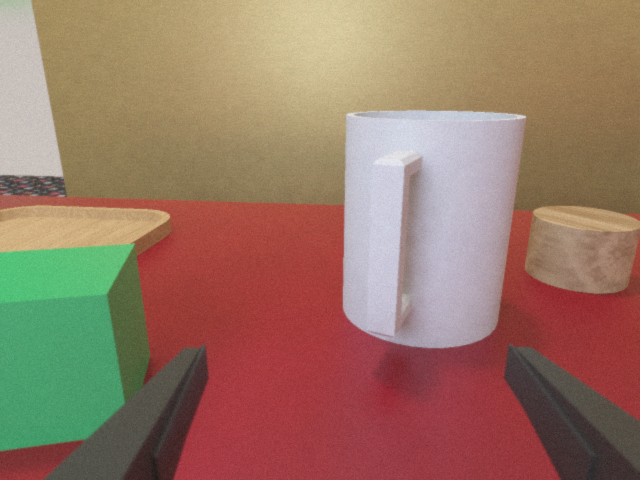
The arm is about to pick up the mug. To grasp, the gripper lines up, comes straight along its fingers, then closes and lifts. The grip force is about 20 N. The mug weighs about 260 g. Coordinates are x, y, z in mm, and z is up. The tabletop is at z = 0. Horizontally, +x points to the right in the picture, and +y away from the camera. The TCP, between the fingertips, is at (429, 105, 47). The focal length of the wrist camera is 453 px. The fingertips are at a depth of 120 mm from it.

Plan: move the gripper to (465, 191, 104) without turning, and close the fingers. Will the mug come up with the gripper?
No.
